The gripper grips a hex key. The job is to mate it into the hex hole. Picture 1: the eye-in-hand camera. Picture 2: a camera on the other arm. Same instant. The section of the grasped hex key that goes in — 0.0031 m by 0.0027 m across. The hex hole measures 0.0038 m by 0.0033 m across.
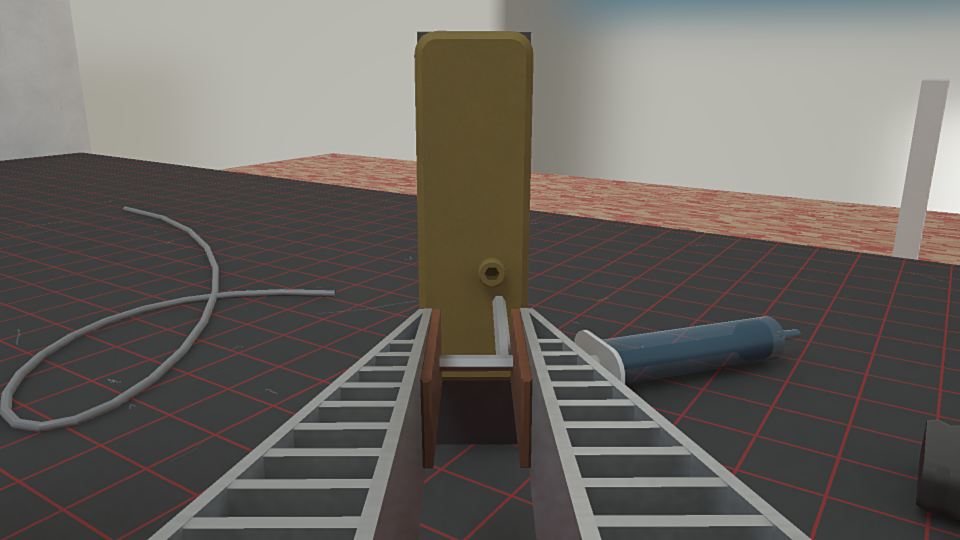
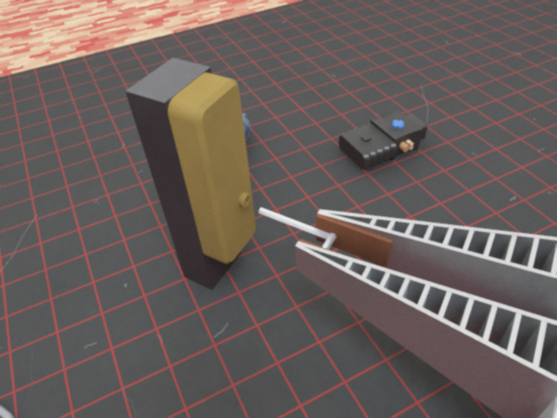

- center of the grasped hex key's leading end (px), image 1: (498, 301)
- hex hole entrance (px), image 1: (492, 274)
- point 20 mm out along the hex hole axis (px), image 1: (494, 300)
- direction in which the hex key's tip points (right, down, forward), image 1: [0.00, -0.29, 0.96]
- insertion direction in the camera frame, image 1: [0.00, -0.28, 0.96]
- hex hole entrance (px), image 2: (247, 200)
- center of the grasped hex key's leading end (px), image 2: (260, 210)
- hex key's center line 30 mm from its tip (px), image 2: (319, 233)
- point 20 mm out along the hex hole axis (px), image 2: (286, 215)
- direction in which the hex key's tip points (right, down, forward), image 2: [-0.87, -0.33, 0.37]
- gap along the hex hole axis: 5.4 mm
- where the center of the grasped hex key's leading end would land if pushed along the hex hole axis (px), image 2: (250, 206)
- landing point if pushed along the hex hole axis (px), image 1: (498, 294)

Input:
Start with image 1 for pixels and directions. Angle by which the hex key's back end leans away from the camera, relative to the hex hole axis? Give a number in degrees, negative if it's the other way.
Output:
1

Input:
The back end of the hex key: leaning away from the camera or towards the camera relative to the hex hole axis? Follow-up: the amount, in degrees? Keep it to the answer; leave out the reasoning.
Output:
away, 1°

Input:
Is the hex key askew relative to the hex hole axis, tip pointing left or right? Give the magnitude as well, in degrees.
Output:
0°

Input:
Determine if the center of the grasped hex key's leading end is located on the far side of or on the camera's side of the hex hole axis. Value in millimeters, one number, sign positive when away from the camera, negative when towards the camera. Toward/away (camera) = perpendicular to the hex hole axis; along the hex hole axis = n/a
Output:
5.3

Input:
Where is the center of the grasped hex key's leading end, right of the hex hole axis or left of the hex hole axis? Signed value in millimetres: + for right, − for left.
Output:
1.1

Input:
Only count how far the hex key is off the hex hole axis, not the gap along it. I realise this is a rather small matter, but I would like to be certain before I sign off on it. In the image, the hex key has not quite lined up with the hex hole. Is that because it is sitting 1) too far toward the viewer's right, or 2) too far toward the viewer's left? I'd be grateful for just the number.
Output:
1
